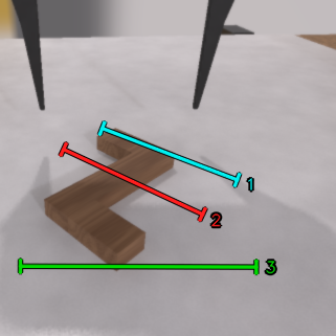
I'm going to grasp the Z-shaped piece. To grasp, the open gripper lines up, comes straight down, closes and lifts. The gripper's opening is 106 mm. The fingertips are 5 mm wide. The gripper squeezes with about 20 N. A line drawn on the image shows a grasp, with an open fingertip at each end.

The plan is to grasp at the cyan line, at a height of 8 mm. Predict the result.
A finger catches its edge, and pushes it aside.
